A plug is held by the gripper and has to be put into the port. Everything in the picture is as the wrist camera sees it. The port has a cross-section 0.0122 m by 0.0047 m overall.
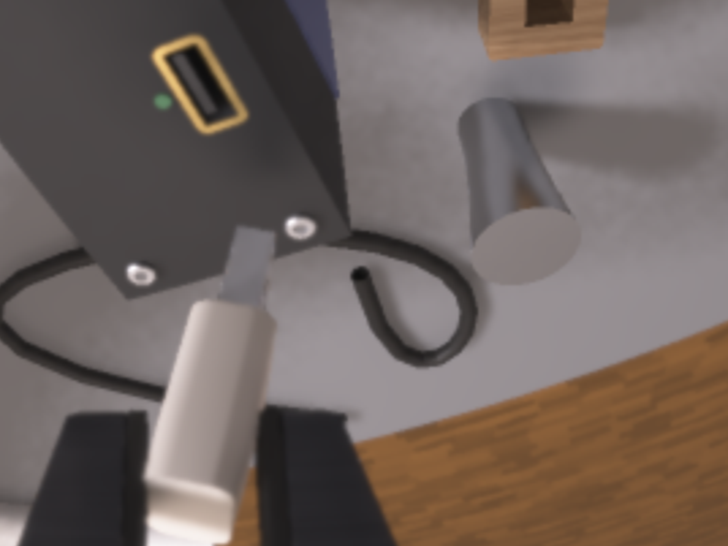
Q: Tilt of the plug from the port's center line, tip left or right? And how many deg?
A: 10 degrees right
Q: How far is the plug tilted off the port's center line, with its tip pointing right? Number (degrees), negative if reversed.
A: 10
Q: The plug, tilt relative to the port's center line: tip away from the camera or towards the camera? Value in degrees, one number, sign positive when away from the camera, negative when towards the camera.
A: -5
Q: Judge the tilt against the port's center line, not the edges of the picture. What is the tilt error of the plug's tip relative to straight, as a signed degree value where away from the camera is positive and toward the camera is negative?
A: -5°
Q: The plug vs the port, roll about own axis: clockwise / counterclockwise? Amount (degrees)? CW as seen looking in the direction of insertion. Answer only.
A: 27 degrees clockwise
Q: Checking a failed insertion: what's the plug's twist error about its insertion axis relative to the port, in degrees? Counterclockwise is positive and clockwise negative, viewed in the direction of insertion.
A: -27°
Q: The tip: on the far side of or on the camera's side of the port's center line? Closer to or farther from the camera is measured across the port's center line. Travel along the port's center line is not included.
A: far side
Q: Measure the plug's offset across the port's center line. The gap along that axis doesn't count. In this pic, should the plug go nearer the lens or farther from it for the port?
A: Nearer
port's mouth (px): (201, 86)
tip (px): (254, 259)
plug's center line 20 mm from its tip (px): (217, 405)
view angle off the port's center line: 38 degrees
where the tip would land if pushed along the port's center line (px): (254, 173)
